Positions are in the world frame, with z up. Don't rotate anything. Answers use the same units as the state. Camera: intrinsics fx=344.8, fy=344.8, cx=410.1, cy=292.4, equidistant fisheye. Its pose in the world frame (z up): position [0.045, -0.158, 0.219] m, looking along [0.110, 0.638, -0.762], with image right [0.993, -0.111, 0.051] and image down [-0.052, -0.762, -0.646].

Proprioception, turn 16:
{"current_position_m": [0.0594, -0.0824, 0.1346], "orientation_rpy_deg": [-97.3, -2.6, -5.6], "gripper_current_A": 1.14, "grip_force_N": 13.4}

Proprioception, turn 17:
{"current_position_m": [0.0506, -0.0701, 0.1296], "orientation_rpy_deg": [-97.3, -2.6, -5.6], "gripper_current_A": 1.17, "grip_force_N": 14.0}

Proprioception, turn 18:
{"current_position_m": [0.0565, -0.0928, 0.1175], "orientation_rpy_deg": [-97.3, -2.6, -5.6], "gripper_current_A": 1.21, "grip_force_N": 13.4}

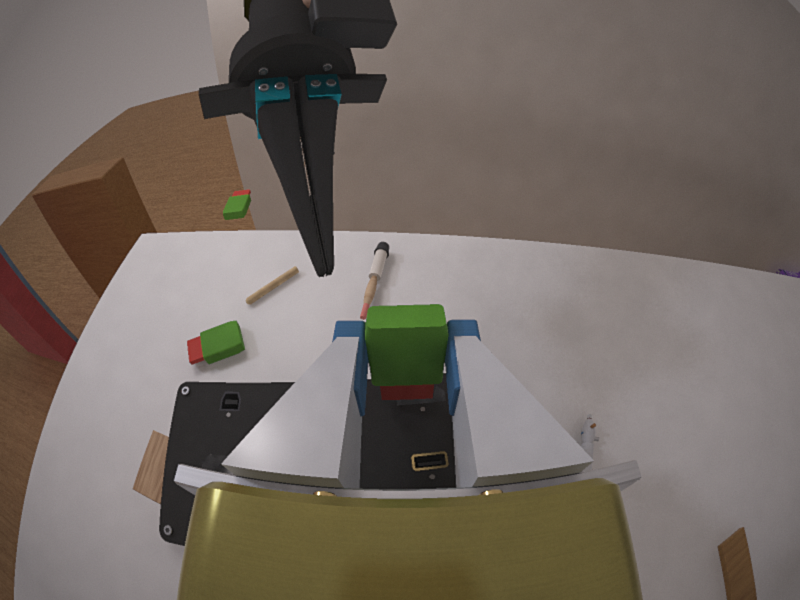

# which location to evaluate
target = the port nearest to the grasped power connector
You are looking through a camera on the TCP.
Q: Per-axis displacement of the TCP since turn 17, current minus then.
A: [0.0059, -0.0227, -0.0121]
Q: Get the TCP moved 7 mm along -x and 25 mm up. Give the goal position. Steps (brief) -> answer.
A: Now at [0.0565, -0.0928, 0.1175]
Move by [-0.0070, 0.0000, 0.0250]
x: 0.0565 - 0.0070 = 0.0495
y: -0.0928 + 0.0000 = -0.0928
z: 0.1175 + 0.0250 = 0.1425
Final answer: [0.0495, -0.0928, 0.1425]
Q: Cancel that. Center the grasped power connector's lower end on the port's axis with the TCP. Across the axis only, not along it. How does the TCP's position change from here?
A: [0.0063, 0.0003, 0.0000]
